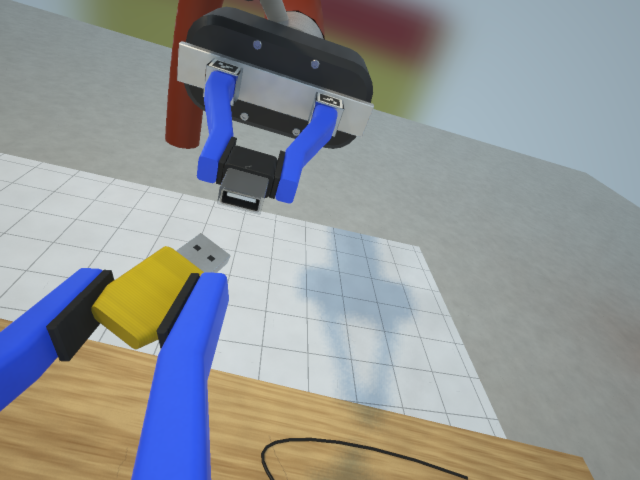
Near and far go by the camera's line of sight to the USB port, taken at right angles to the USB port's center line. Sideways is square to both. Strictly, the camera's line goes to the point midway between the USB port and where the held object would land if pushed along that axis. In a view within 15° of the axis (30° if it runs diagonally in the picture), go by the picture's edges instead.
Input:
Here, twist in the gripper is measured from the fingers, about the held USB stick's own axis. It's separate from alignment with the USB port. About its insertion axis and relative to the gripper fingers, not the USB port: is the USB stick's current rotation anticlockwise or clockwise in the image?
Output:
clockwise
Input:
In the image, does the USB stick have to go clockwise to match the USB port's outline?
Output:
No.
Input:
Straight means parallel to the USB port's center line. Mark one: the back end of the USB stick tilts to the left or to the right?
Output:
left
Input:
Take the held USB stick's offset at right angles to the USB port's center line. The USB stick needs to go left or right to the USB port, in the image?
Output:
Right
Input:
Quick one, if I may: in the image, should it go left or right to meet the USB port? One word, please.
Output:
right
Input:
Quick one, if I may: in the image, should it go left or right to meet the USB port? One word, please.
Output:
right
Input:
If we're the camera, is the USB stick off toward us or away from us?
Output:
away from us
